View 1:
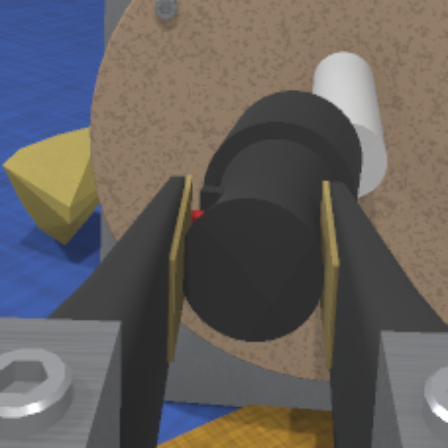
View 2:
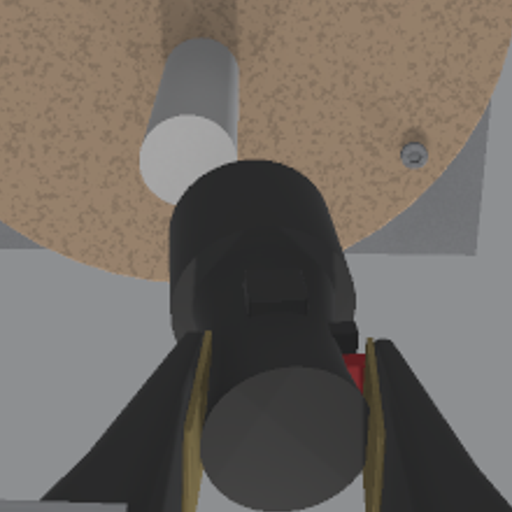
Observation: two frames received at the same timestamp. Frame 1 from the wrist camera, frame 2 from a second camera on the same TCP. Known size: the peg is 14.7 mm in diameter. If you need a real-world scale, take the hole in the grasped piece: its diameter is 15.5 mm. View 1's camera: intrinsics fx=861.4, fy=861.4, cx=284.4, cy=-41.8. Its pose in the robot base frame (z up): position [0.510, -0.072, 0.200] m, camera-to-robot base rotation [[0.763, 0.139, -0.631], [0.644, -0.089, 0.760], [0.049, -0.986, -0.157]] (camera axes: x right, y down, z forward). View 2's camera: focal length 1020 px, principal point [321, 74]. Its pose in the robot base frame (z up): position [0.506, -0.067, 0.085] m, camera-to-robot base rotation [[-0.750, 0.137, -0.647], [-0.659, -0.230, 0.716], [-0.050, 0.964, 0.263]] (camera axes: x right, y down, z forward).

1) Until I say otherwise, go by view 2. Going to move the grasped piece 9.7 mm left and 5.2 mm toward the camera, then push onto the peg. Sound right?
Not yet. Tilt the grasped piece's tail end 4.9° left and 3.7° toward the camera, pivoting on its leading end. Then make that move, and push it straight on.
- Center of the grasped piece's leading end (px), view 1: [295, 156]
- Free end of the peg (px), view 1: [347, 161]
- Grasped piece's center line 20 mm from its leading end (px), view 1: [278, 198]
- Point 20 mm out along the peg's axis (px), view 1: [349, 208]
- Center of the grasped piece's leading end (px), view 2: [250, 232]
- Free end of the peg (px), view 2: [188, 161]
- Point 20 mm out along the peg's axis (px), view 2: [180, 214]
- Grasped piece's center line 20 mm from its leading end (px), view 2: [264, 310]
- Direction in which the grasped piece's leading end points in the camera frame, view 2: [-0.15, -0.33, 0.93]
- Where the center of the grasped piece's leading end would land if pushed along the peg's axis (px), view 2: [249, 196]
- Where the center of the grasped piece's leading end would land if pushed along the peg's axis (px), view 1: [297, 129]
